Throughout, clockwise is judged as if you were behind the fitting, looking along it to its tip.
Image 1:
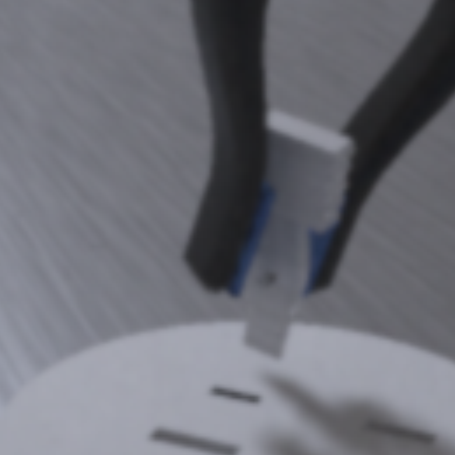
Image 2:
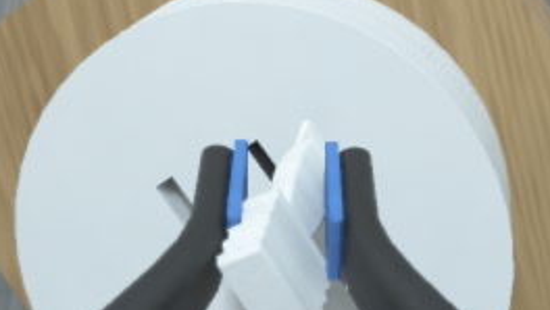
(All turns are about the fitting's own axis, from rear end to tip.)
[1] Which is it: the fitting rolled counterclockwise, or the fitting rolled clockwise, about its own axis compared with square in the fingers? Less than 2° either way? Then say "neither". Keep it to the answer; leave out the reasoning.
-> Counterclockwise
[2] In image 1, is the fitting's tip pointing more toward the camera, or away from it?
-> Away
